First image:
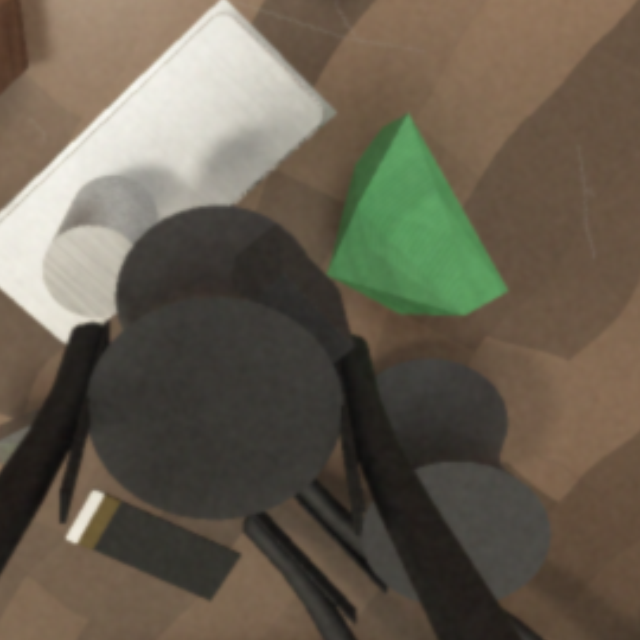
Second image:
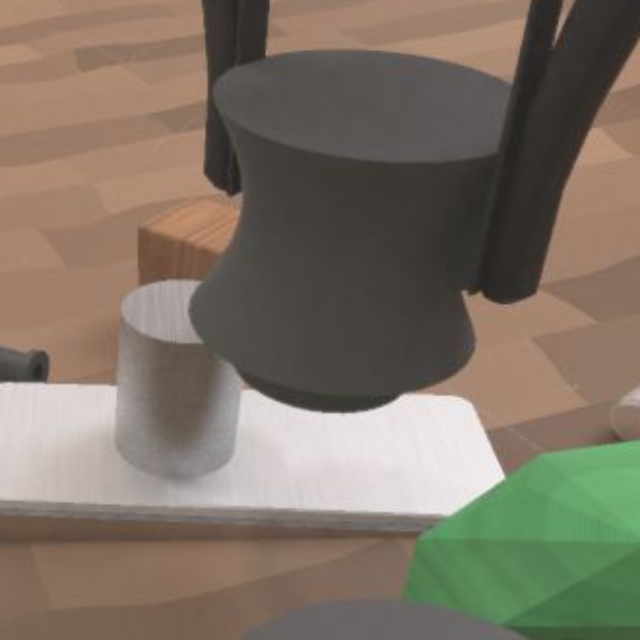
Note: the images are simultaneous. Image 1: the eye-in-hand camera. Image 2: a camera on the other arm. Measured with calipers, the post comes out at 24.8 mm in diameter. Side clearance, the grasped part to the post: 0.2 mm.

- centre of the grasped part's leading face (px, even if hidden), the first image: [217, 278]
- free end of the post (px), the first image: [92, 272]
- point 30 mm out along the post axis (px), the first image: [64, 347]
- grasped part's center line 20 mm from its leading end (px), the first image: [216, 326]
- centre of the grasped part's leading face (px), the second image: [319, 364]
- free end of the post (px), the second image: [186, 310]
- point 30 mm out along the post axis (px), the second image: [200, 160]
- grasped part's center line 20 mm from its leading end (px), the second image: [340, 260]
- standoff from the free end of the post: 2 mm
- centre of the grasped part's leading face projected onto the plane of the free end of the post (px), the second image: [317, 373]
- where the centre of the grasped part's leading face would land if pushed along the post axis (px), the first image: [217, 274]

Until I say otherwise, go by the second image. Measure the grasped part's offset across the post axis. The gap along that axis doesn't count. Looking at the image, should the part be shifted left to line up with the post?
Yes

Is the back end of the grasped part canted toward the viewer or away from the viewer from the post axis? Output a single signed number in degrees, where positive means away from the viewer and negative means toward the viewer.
-1

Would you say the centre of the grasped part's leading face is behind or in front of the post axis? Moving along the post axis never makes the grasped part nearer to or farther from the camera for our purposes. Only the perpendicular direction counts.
in front

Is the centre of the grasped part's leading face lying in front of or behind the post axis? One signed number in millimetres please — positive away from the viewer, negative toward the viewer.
-18

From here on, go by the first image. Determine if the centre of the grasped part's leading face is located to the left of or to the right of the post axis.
right
